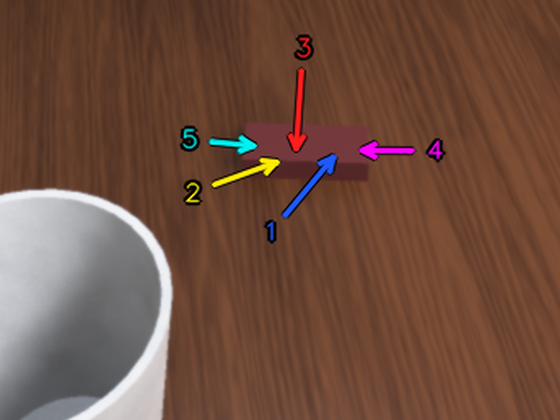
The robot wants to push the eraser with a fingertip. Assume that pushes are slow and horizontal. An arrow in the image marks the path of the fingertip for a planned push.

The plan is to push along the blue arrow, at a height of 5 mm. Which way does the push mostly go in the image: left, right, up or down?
up

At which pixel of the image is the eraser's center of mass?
(306, 151)

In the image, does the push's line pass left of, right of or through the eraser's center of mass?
Right of it

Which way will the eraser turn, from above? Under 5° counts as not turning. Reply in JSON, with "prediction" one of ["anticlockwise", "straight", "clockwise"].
{"prediction": "anticlockwise"}
